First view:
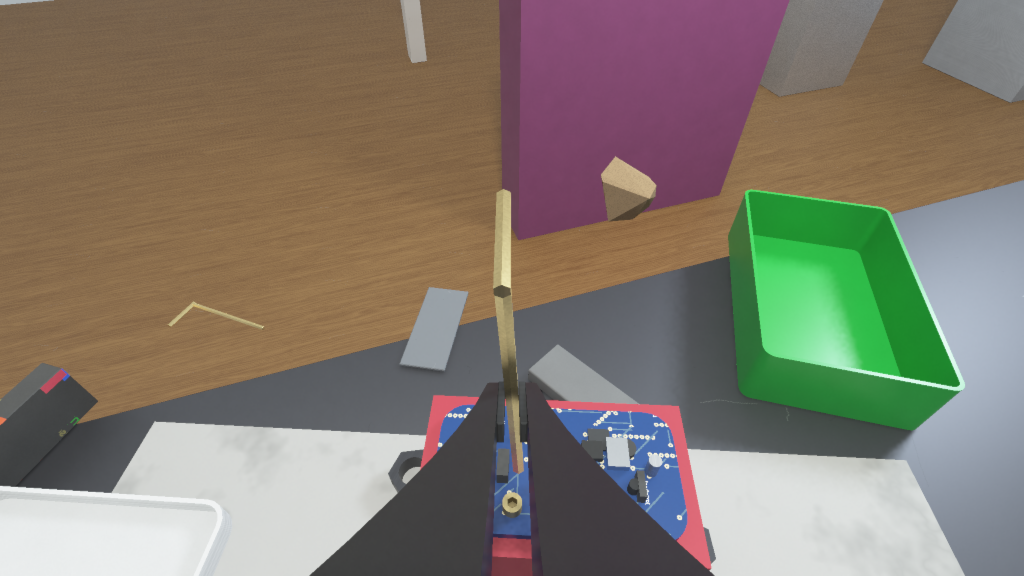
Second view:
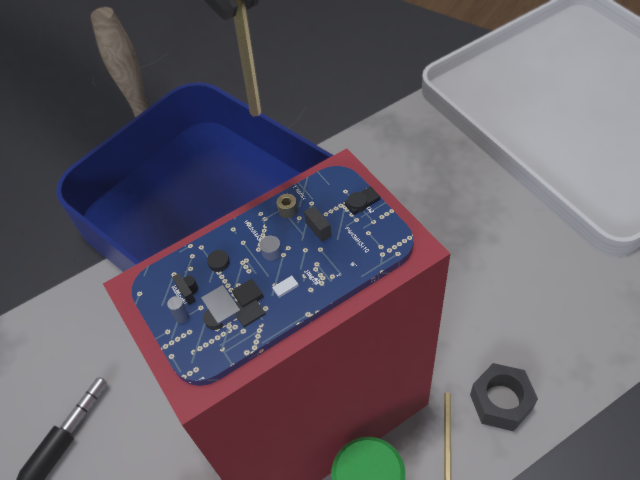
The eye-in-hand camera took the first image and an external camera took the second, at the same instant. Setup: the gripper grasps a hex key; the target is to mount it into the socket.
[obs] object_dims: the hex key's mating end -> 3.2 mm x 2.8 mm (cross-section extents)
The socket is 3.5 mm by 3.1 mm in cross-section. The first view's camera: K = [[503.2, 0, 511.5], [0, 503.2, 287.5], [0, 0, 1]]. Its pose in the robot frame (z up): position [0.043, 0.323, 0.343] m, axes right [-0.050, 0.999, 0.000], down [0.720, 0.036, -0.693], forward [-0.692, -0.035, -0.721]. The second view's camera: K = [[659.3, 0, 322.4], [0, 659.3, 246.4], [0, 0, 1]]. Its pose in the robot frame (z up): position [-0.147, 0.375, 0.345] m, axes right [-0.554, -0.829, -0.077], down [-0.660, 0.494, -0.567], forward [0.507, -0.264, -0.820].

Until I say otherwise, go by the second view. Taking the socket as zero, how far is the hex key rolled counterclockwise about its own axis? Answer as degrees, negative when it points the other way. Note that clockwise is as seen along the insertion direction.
+3
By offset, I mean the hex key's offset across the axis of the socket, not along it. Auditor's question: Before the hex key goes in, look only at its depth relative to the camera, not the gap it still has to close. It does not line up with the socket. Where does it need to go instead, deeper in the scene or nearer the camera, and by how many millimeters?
Nearer the camera, 4.0 mm
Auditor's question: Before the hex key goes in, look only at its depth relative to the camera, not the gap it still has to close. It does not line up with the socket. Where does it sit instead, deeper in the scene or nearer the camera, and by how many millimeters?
Deeper in the scene, 4.0 mm
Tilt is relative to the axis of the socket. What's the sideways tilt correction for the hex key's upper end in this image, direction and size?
Left, 2°
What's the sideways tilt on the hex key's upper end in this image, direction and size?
Right, 2°
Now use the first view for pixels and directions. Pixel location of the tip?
(518, 468)
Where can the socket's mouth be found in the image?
(512, 502)
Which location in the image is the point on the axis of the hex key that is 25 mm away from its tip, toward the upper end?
(514, 421)
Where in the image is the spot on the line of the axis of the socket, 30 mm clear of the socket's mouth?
(512, 461)
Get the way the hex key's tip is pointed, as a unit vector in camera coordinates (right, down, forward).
[0.05, 0.69, 0.72]
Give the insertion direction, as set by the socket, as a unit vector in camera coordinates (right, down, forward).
[0.00, 0.69, 0.72]
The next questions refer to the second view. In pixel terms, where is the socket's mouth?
(286, 201)
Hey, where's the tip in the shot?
(255, 113)
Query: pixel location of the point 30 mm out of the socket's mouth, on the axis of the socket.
(273, 137)
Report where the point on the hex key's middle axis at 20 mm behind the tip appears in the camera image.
(246, 55)
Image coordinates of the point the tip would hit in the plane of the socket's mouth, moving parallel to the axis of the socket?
(273, 194)
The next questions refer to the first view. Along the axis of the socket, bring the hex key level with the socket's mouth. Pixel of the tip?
(517, 518)
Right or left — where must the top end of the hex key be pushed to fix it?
It must be pushed to the right.
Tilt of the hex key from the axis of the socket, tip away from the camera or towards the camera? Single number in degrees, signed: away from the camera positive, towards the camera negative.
0
